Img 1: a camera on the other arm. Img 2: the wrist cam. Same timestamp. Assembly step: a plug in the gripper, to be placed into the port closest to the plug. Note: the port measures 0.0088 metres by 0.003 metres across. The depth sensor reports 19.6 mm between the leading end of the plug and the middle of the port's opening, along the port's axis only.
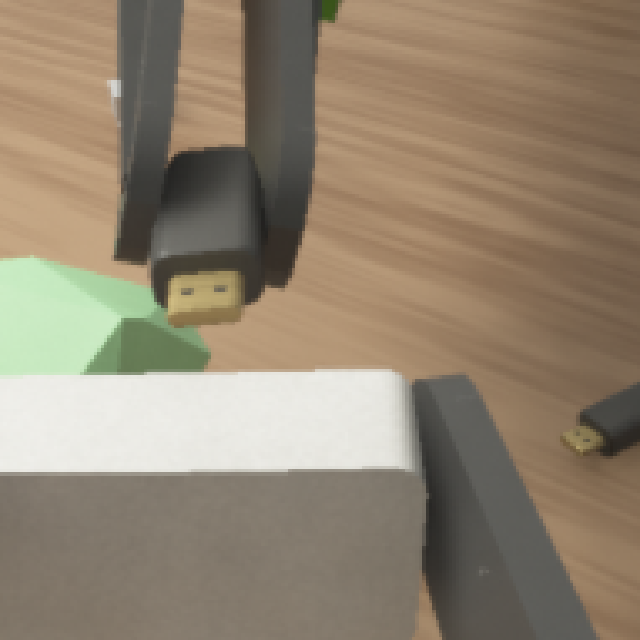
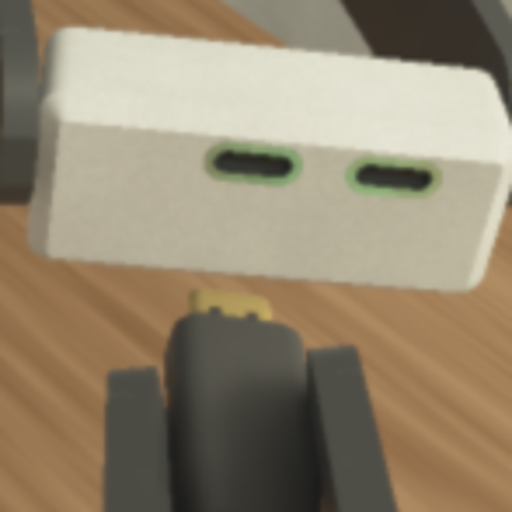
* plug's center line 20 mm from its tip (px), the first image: x=209, y=221
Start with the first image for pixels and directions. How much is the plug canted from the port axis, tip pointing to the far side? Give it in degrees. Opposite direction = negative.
0
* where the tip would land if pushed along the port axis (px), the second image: x=218, y=186
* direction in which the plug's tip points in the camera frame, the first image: [-0.06, 0.53, -0.85]
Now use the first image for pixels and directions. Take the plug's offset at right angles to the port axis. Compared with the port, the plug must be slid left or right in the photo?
Left
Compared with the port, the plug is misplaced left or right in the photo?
Right
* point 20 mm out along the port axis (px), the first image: x=172, y=289
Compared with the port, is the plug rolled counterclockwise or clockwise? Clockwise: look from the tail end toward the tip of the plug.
clockwise
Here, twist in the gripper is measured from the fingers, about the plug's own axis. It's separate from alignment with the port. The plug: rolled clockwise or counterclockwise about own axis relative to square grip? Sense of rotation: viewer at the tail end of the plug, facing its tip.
clockwise
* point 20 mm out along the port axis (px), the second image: x=267, y=279
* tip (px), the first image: x=204, y=317
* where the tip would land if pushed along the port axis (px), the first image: x=198, y=433
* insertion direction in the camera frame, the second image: [-0.06, -0.56, 0.83]
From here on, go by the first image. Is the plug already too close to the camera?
No
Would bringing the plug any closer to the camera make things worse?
No
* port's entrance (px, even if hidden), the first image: x=161, y=406
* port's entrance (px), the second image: x=253, y=164
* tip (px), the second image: x=228, y=300
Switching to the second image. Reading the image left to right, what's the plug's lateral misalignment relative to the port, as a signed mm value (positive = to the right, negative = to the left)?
-4.0 mm
